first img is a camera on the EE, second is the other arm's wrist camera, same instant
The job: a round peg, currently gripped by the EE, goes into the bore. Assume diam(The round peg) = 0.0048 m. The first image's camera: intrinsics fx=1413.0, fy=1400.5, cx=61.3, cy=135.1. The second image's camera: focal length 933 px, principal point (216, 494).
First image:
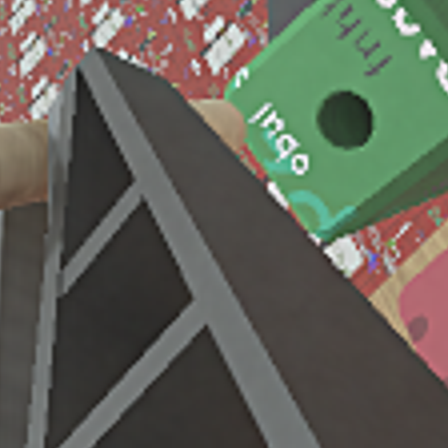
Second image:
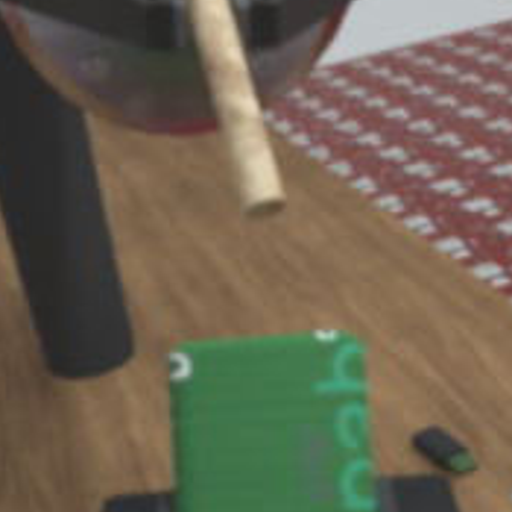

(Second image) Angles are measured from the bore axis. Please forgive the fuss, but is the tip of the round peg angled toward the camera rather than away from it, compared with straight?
Yes

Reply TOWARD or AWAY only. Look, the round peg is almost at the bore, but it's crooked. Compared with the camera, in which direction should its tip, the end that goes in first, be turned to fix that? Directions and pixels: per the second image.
AWAY

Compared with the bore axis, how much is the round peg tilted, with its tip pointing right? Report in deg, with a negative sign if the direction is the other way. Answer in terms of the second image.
+11

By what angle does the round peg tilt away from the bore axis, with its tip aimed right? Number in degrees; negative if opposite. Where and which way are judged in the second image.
+11

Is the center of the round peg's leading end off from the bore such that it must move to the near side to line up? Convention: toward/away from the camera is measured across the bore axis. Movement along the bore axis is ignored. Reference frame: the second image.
no

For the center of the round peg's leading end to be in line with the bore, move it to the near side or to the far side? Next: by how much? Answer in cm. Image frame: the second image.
far side, 0.25 cm
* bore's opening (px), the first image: (345, 120)
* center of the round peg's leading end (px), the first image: (216, 130)
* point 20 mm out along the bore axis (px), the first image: (212, 161)
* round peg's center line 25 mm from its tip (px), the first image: (49, 158)
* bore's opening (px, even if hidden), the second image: (270, 356)
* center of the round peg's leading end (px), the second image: (265, 209)
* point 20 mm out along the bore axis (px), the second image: (259, 189)
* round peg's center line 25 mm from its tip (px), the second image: (211, 16)
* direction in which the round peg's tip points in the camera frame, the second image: [0.25, 0.96, -0.16]
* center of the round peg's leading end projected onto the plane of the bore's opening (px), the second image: (274, 350)
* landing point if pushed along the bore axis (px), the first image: (324, 100)

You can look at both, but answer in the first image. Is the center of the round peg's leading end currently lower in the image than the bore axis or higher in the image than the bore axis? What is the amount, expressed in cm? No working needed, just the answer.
higher, 0.21 cm

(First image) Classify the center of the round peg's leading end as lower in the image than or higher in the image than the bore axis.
higher
